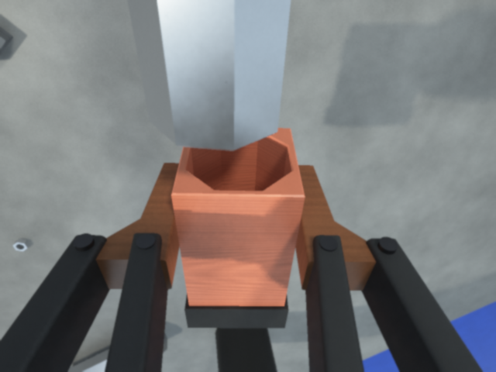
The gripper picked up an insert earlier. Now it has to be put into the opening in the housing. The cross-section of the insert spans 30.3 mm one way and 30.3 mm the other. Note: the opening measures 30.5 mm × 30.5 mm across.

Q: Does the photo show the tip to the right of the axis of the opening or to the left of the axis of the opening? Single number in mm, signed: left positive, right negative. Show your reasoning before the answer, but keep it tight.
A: Tip at (217, 117), opening at (239, 156)
Gap along the axis ≈ 17.0 mm
Pushed straight in, it lands at (219, 171)
Its miss has a component of 19.8 px left
Scale that way ≈ 3.43 px/mm
Offset = 19.8 / 3.43 = 5.8 mm
=> 5.8
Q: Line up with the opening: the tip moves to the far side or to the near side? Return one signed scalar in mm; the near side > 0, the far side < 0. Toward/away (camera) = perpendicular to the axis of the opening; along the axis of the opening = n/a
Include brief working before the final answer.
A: Tip at (217, 117), opening at (239, 156)
Gap along the axis ≈ 17.0 mm
Pushed straight in, it lands at (219, 171)
Its miss has a component of 14.9 px to the near side
Scale that way ≈ 2.04 px/mm
Offset = 14.9 / 2.04 = 7.3 mm
=> -7.3
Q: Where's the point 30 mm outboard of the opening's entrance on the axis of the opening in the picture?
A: (240, 54)
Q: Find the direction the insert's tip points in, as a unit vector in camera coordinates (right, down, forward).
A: [-0.03, 0.76, 0.65]
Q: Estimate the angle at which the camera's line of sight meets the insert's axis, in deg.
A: 61 degrees
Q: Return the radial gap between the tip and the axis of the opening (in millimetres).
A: 9.3 mm
